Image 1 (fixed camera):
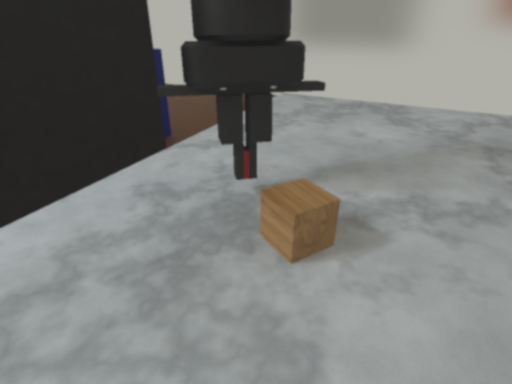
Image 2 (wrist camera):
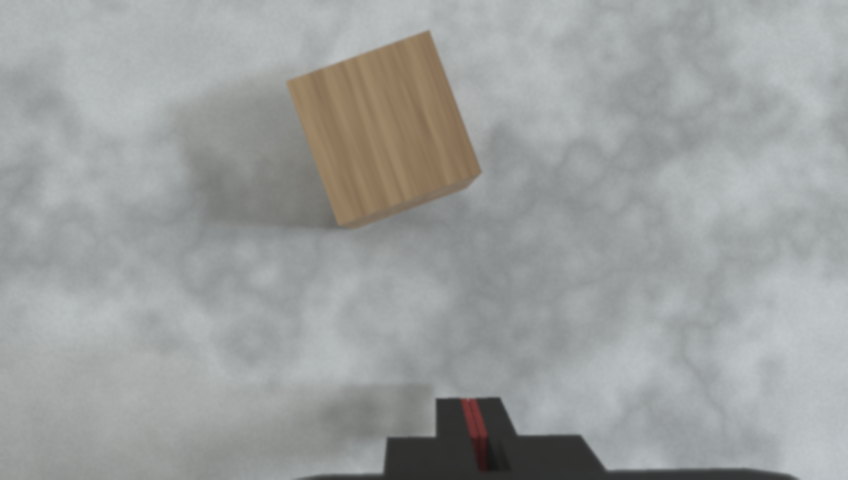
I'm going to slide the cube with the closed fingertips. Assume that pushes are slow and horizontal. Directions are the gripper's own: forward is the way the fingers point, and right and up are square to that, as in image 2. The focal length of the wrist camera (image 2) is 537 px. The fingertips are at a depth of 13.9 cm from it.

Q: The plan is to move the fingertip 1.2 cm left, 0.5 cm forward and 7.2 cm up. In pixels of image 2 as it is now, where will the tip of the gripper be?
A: [419, 143]

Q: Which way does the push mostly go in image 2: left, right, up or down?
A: up

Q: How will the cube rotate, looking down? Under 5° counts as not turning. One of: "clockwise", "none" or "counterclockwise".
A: counterclockwise
